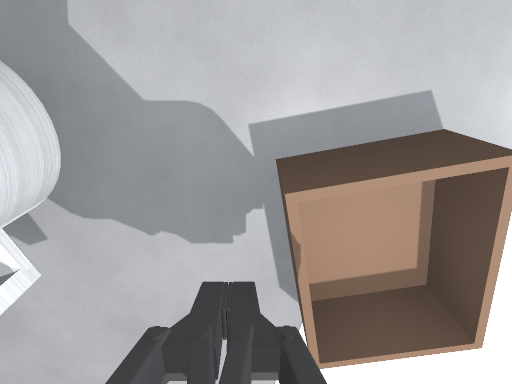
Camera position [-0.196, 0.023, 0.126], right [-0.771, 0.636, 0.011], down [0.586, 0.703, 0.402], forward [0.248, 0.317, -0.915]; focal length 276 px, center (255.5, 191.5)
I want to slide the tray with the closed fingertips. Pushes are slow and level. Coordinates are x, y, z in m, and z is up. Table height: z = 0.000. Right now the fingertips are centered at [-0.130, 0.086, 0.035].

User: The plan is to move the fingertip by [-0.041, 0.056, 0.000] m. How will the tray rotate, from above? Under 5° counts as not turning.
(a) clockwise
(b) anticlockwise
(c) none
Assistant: b
